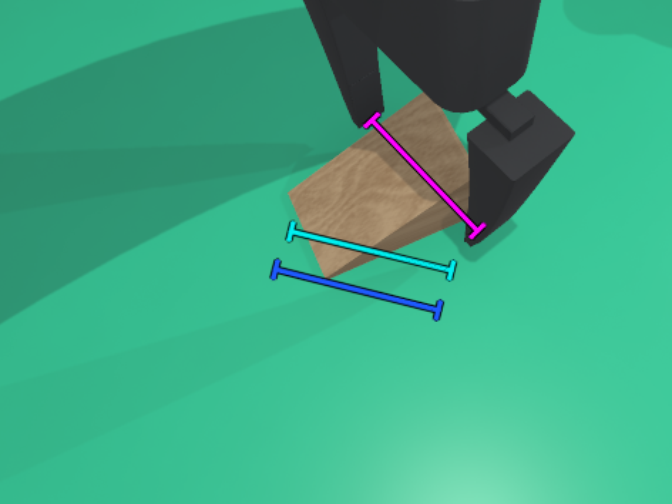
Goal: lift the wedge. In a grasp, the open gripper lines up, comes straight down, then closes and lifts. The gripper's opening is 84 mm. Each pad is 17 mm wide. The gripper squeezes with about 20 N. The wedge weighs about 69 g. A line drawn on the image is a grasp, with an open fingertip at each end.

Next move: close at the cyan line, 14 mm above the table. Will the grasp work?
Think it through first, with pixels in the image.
Open fingertips: (291, 231) and (451, 270)
Way in: clear.
The fingers overlap it by 8 mm from their tips.
They meet a corner or a slope.
That's too steep for friction to hold.
Answer: No.
